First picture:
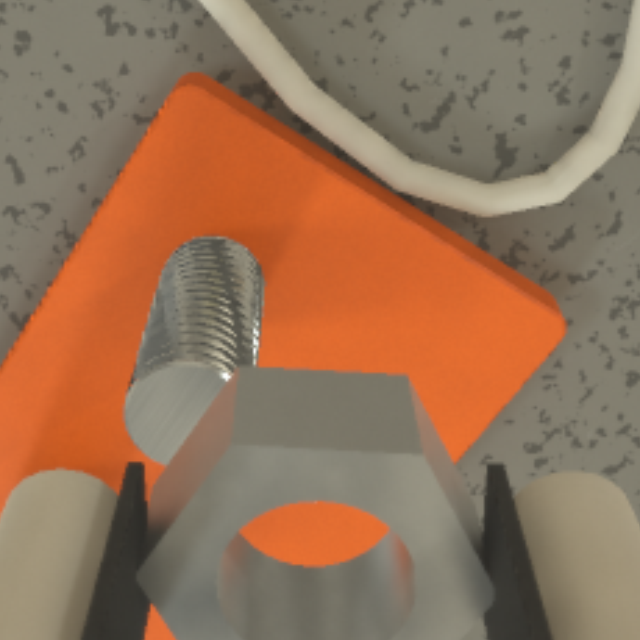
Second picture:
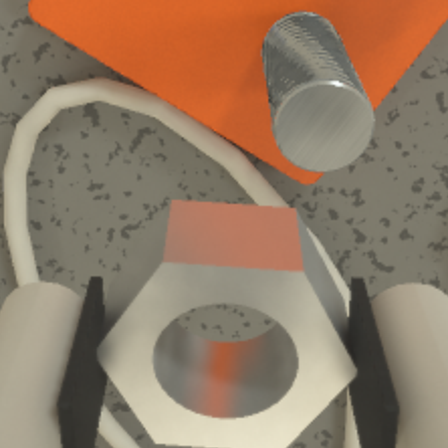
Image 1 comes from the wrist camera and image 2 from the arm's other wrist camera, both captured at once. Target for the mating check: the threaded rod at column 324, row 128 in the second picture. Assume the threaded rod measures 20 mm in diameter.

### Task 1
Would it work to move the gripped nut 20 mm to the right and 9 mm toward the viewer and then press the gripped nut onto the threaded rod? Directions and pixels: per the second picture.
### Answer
Yes. It's already straight, so go ahead.
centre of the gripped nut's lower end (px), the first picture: (313, 493)
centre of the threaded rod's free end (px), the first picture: (187, 418)
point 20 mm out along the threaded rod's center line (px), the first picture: (172, 496)
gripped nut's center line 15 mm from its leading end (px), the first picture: (315, 574)
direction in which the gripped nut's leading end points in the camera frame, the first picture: [0.03, -0.38, 0.93]
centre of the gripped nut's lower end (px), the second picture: (226, 290)
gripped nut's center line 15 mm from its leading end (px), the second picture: (225, 353)
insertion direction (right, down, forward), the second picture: [0.04, -0.40, 0.91]
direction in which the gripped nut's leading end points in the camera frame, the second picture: [0.06, -0.43, 0.90]
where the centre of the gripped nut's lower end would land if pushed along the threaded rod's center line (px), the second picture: (225, 185)
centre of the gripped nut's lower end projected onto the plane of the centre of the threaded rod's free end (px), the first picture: (312, 346)
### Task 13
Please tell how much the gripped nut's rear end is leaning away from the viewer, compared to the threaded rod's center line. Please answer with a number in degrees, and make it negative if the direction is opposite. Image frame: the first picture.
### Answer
-2
